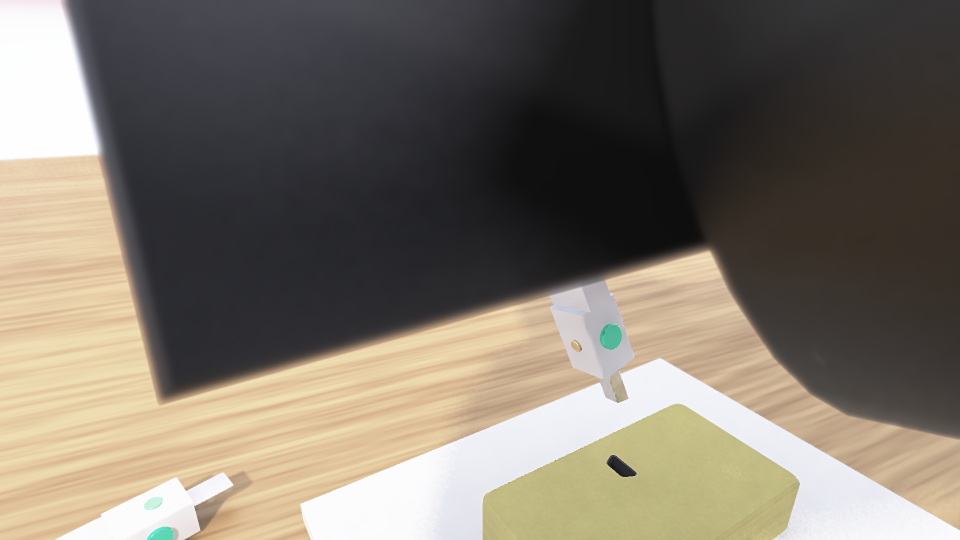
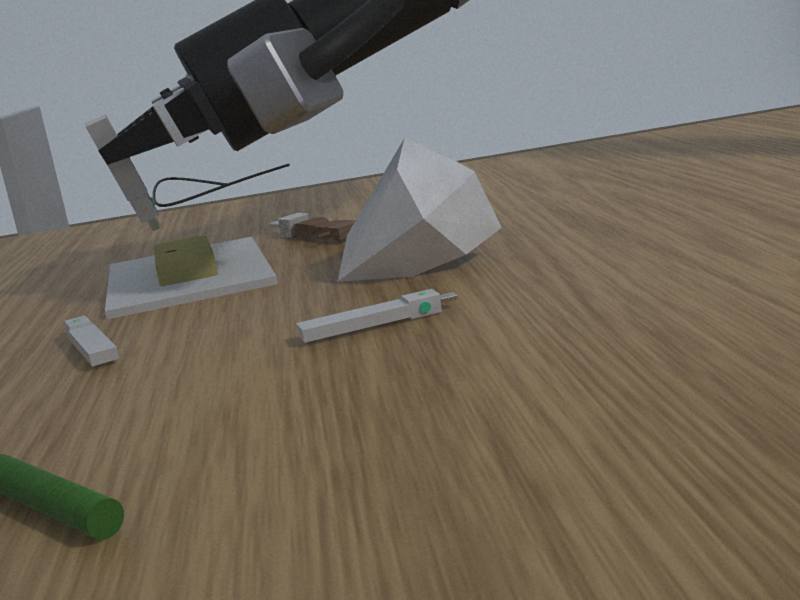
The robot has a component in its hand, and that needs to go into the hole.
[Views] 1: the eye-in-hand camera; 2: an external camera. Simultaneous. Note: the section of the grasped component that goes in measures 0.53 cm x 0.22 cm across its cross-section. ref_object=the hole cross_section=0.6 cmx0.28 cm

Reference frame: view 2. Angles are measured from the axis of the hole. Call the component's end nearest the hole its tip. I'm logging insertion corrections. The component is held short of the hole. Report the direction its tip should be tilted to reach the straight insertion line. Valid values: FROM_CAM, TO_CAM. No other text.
TO_CAM

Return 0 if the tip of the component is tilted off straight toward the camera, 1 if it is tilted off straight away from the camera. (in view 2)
1

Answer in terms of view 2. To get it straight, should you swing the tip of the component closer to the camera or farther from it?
closer

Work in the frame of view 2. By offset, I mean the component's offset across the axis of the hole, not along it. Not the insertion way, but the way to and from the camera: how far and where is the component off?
1.7 mm too far from the camera

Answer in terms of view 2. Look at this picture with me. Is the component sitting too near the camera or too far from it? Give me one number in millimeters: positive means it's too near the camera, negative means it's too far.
-1.7 mm

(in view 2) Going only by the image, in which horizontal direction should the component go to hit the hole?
Rightward

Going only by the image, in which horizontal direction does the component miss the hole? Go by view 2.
Leftward

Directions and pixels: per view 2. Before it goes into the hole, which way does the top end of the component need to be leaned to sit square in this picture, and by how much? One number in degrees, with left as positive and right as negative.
-15°

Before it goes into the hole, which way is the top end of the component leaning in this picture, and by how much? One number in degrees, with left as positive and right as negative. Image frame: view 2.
15°

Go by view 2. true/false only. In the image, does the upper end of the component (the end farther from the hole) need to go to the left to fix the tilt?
false
